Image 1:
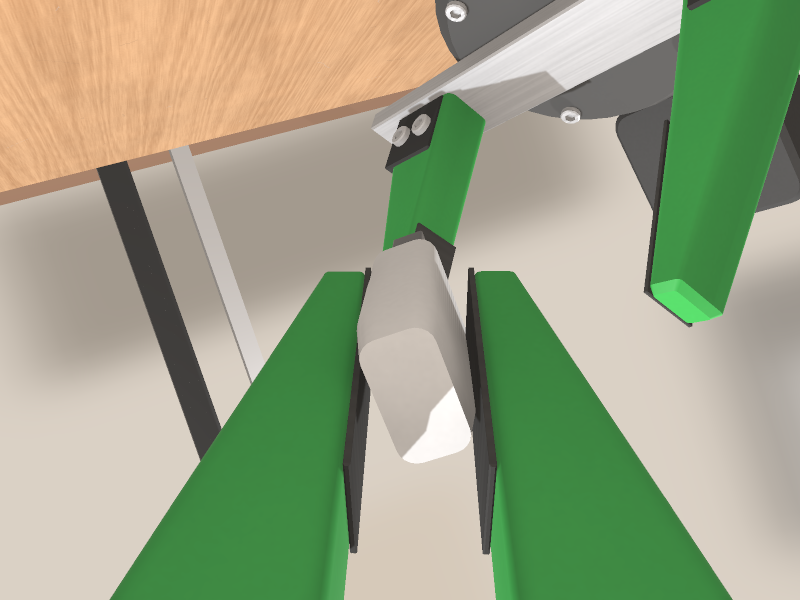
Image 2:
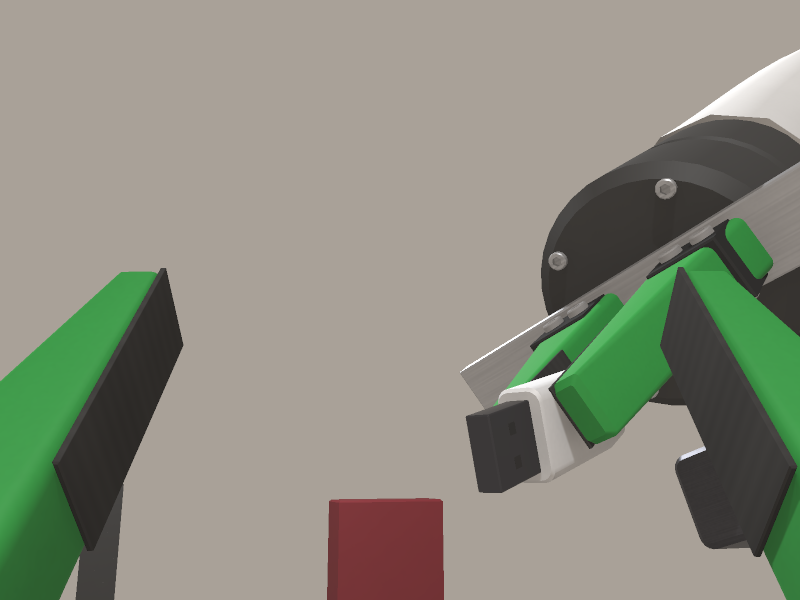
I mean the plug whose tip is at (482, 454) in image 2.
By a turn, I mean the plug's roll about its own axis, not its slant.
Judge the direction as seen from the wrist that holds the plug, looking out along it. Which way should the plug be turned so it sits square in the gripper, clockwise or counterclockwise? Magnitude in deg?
20° clockwise
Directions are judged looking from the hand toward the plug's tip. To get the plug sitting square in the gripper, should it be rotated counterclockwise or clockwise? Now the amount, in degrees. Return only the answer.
20° clockwise
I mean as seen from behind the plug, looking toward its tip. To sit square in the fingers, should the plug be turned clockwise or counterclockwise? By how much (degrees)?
20° clockwise
